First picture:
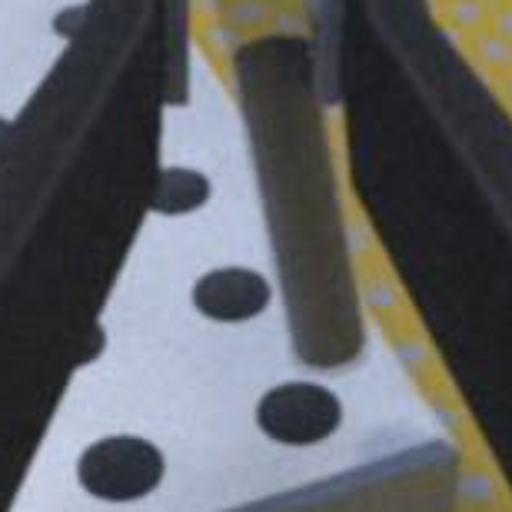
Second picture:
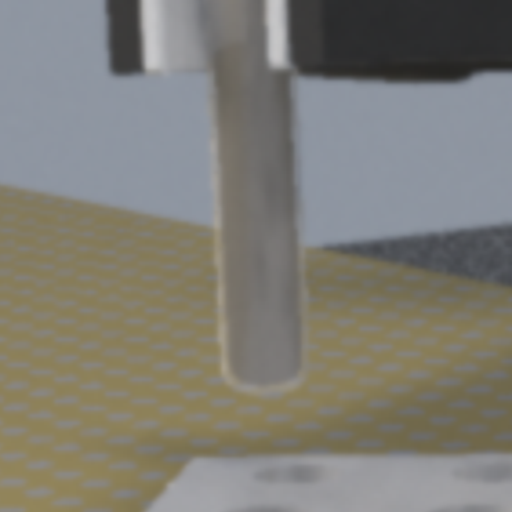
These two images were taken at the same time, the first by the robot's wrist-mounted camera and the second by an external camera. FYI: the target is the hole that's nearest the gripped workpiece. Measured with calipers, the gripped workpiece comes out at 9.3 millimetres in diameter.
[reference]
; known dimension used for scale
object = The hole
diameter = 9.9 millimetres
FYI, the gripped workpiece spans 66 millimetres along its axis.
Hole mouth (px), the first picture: (298, 412)
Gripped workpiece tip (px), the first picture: (332, 355)
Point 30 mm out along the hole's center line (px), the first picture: (293, 222)
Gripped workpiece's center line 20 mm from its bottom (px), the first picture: (300, 199)
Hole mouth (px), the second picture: (299, 474)
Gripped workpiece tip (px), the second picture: (265, 377)
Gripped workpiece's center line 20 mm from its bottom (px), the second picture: (258, 206)
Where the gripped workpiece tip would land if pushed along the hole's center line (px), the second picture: (270, 471)
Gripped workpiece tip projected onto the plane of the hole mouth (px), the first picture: (332, 414)
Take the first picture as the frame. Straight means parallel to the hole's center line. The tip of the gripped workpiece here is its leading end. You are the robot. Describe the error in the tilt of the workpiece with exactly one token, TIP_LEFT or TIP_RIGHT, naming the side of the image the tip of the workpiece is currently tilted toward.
TIP_RIGHT
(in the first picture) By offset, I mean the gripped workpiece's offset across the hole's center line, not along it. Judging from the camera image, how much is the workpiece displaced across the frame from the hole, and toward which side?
3.8 mm toward the right
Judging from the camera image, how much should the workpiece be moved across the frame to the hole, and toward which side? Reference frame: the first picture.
3.8 mm toward the left
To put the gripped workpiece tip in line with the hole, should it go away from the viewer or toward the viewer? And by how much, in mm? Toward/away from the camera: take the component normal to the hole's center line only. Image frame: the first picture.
Away, 0.4 mm
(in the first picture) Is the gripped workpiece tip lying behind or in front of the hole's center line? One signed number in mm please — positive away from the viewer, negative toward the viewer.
-0.4
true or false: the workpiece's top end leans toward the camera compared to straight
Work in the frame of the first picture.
false
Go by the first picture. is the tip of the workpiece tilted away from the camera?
no
